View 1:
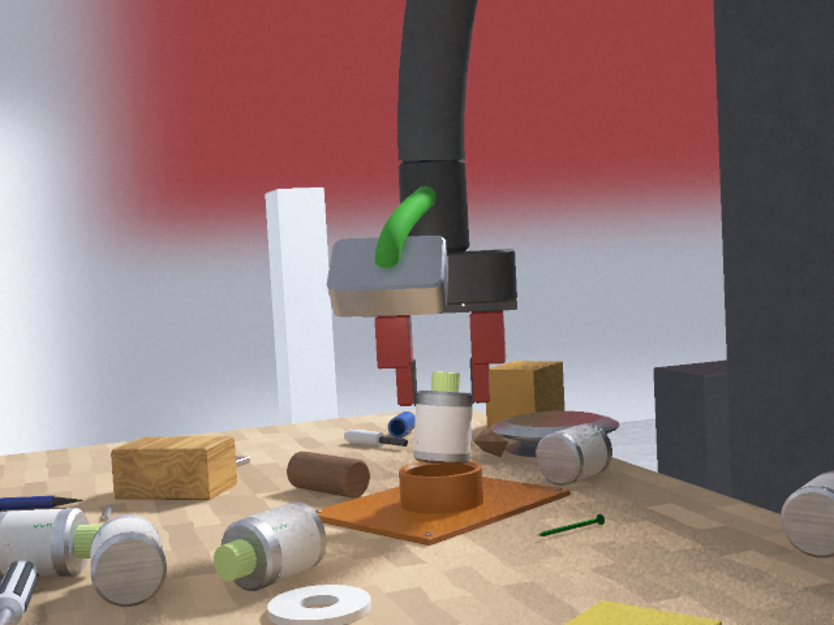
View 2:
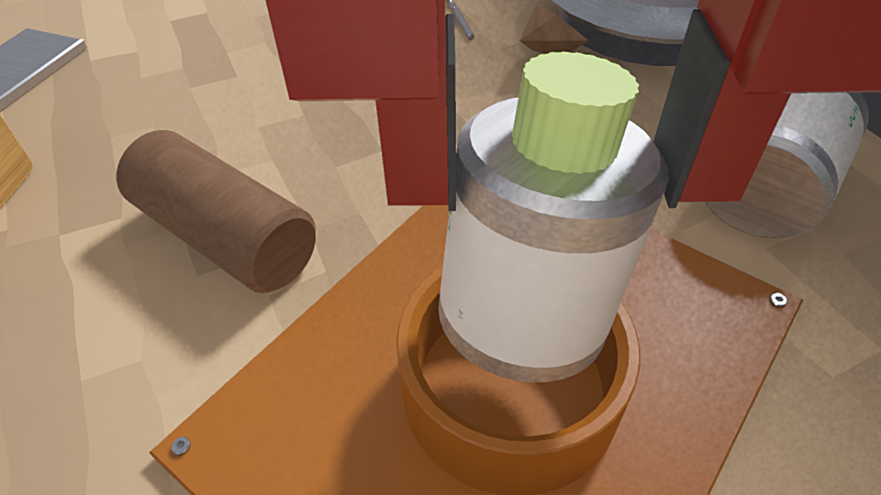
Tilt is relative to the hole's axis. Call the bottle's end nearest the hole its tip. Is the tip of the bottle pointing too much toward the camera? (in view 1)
Yes
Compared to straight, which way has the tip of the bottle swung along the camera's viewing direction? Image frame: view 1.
Toward the camera
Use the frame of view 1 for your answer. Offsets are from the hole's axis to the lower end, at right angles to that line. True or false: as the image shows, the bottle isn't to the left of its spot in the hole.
True
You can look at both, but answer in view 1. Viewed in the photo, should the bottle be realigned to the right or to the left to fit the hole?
Left
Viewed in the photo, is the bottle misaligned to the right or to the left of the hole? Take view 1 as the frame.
Right
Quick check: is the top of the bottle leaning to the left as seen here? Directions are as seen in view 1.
No.
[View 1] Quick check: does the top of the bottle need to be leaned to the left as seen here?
Yes.
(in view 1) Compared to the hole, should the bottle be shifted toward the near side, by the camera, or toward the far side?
Toward the near side, 2 mm.
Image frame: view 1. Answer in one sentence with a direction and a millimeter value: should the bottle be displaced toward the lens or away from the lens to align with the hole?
It should be displaced 2 mm toward the lens.
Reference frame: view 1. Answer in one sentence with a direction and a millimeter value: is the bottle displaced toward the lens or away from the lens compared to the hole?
It is displaced 2 mm away from the lens.
